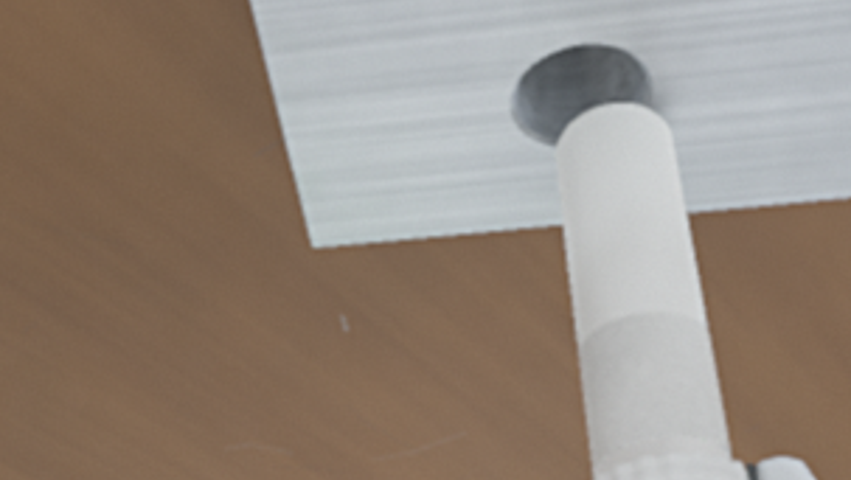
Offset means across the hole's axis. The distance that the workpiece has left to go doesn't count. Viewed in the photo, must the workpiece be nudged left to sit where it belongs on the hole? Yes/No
Yes

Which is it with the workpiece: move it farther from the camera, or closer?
Move it closer to the camera, 5.1 mm.

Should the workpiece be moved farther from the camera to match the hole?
No
